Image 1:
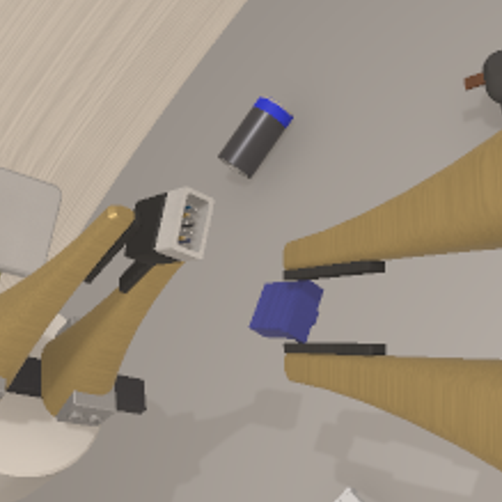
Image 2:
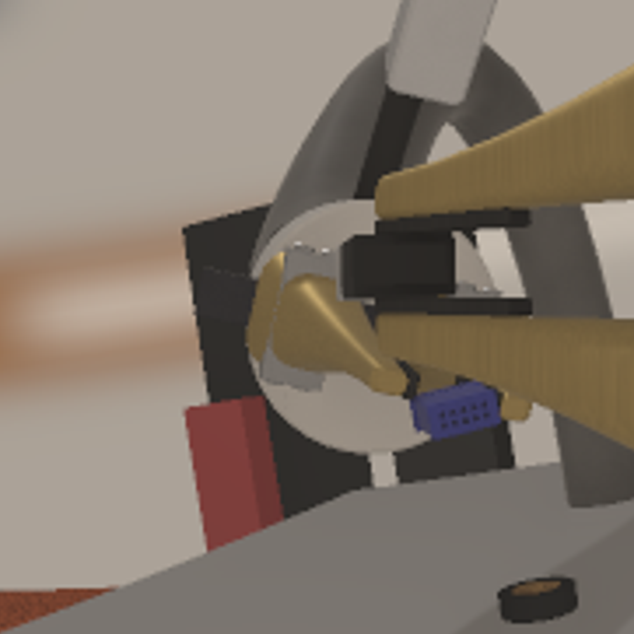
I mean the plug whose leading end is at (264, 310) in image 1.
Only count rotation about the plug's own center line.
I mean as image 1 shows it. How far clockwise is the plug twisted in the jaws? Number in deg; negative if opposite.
25
